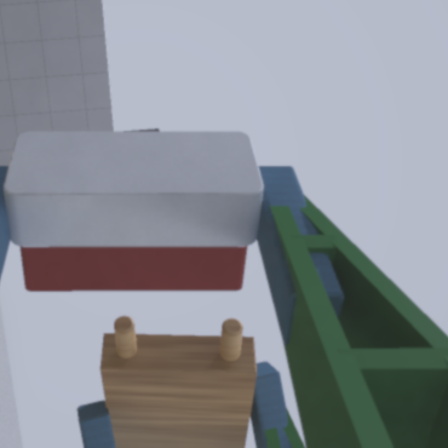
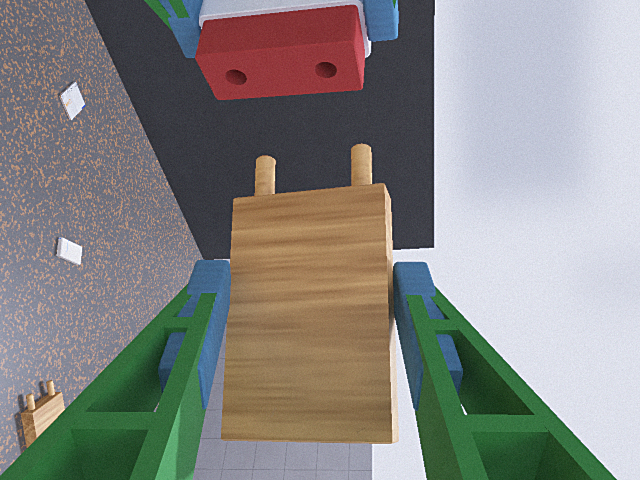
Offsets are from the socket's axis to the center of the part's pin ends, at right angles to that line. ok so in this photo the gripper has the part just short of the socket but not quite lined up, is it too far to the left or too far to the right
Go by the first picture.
too far to the right
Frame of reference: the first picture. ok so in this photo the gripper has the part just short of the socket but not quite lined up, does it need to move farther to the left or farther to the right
farther to the left
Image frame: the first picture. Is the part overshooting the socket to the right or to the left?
right
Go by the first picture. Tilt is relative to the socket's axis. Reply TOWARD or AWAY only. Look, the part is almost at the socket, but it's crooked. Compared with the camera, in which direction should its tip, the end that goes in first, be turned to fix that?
AWAY
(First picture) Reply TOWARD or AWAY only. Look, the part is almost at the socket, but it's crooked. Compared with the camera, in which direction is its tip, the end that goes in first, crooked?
TOWARD
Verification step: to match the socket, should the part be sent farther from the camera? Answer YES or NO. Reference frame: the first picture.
NO
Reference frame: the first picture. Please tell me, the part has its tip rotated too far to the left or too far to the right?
Too far to the left.
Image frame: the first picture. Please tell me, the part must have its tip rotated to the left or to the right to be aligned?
To the right.
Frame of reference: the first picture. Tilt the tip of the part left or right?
Right
